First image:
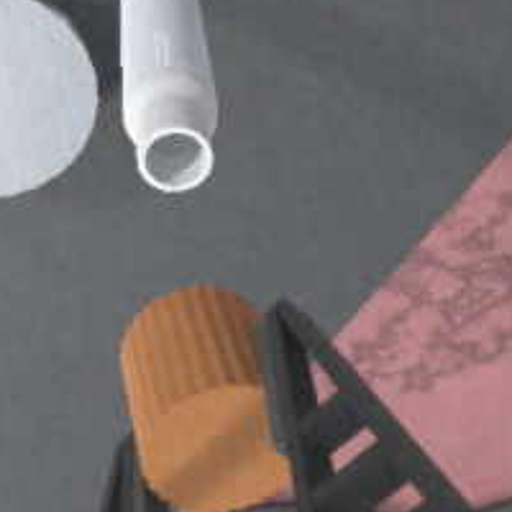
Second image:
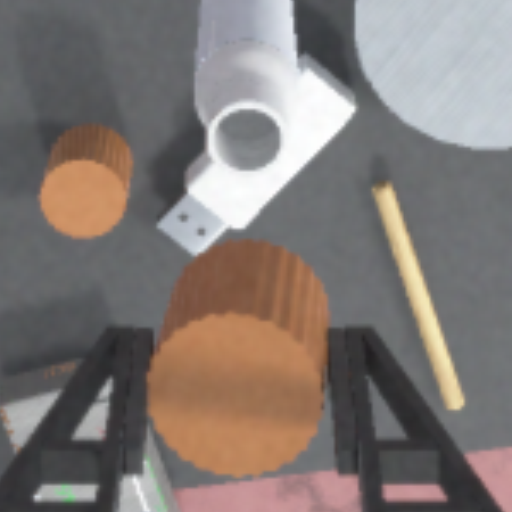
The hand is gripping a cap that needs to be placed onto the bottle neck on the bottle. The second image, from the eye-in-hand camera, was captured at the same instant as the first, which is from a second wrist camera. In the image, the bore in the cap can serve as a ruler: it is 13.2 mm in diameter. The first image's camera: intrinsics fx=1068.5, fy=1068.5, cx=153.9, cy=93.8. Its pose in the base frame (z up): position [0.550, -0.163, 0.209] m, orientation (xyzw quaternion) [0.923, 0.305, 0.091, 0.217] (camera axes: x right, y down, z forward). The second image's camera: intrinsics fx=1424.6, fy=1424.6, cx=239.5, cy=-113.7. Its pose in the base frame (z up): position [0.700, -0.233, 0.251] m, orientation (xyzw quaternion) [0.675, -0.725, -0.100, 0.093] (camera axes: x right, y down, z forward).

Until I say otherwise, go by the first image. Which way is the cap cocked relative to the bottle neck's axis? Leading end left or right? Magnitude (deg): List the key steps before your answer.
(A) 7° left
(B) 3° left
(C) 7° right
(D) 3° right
Leading end at x=194, y=347
10 mm back along its center line: x=211, y=403
If it were straight, that would be at x=200, y=405
The difference has a component of 10.9 px right
At about 8.73 px/mm, that's 10.9 / 8.73 = 1.2 mm
Its rear end leans asin(1.2 / 10) = 7° that way, so its leading end points left
Final answer: A
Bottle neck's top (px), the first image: x=175, y=159
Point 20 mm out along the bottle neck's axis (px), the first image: x=182, y=231
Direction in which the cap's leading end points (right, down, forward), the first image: [-0.16, -0.43, 0.89]
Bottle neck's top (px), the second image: x=247, y=140
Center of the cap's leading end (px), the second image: x=249, y=313
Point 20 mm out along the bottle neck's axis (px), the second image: x=248, y=207
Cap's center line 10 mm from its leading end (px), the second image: x=241, y=358
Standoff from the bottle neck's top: 45.0 mm
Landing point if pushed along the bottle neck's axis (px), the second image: x=247, y=140
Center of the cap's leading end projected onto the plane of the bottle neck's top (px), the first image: x=175, y=159
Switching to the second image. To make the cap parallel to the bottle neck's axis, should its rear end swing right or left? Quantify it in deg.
5° right
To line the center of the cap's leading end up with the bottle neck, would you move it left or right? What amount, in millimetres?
0.0 mm
